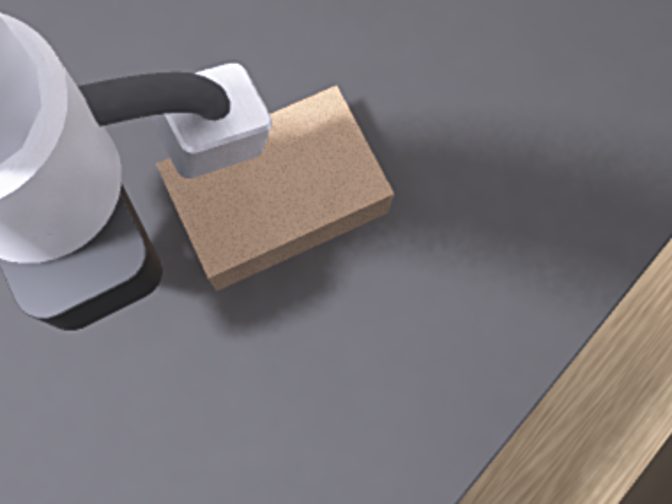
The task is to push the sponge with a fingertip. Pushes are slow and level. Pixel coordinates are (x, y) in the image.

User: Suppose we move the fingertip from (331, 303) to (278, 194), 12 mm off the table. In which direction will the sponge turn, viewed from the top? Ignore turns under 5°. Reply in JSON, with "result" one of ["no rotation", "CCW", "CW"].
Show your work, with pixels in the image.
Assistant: In the image, it goes mostly up.
The center of mass is at (276, 189).
The push's line passes through the center of mass.
Pushing up, through the center of mass, slides it with almost no turn.
Answer: {"result": "no rotation"}
